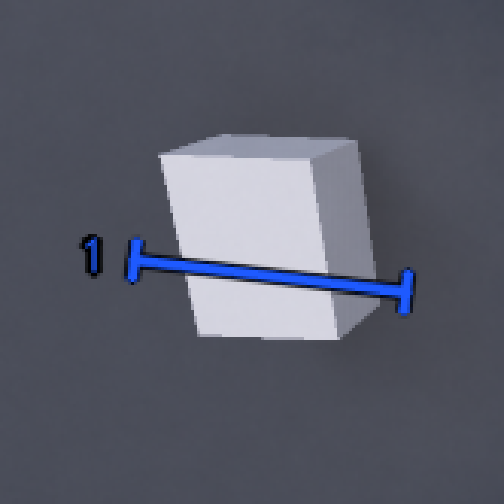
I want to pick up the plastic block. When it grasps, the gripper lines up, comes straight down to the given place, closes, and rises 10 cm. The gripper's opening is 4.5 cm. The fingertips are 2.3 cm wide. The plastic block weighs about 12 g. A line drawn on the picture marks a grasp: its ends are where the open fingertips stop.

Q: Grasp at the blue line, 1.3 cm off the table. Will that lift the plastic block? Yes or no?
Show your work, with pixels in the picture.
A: Open fingertips: (134, 260) and (405, 292)
Way in: clear.
The fingers overlap it by 0.6 cm from their tips.
Width at the pads: 2.3 cm
Once gripped, the pads press on it head-on.
Weight: about 12 g
Center of mass: (279, 235), 0.6 cm horizontally from the middle of where it's gripped
The pads can hold that.
Answer: Yes
